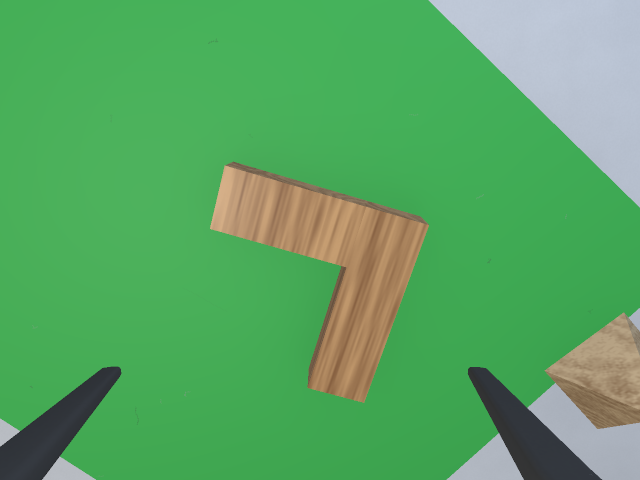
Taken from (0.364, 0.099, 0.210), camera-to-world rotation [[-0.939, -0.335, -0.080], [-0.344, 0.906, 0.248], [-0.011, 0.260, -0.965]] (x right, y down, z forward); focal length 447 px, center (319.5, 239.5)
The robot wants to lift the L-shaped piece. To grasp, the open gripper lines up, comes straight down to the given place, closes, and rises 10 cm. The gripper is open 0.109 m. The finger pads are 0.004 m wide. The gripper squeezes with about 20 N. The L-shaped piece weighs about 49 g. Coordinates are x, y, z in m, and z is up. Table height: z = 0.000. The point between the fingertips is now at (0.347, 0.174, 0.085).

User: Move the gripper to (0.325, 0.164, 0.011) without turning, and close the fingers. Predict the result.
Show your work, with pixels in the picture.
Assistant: Open fingertips: (240, 283) and (471, 283)
Their height above the table: 0.011 m
Way in: clear.
The fingers overlap it by 0.008 m from their tips.
Width at the pads: 0.030 m
Once gripped, the pads press on it about 15° from head-on.
Weight: about 49 g
Center of mass: (334, 268), 0.018 m horizontally from the middle of where it's gripped
The pads can hold that.
Answer: It's held firmly, and lifts cleanly.

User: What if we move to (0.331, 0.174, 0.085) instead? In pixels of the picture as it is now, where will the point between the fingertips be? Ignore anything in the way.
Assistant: (342, 387)

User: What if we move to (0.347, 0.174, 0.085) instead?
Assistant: (293, 372)

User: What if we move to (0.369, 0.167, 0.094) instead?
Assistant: (227, 343)

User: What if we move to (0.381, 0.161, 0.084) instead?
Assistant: (202, 298)

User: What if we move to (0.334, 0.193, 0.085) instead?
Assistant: (312, 432)

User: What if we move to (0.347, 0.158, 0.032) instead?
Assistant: (314, 271)

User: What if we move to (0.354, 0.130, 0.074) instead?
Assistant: (321, 228)
